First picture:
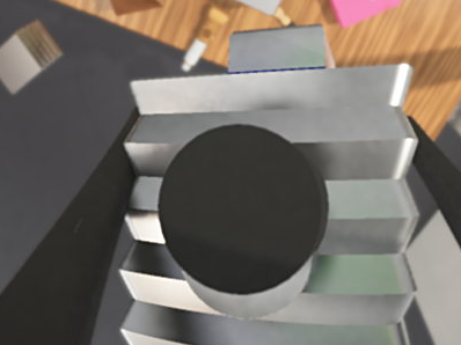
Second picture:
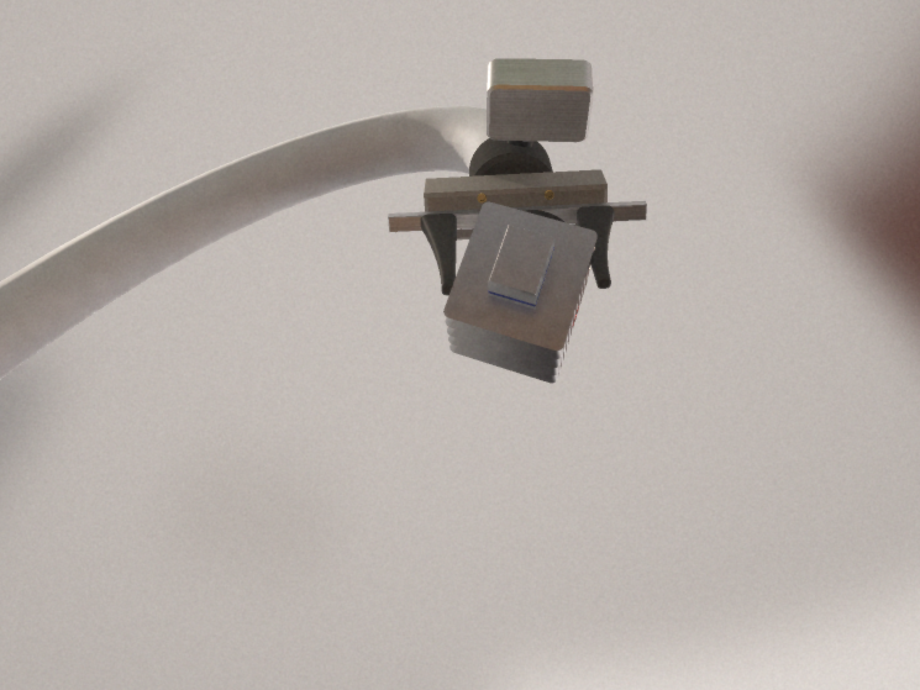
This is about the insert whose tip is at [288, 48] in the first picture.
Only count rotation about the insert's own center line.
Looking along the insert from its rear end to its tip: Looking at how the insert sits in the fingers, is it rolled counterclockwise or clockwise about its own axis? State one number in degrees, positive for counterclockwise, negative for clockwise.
+20
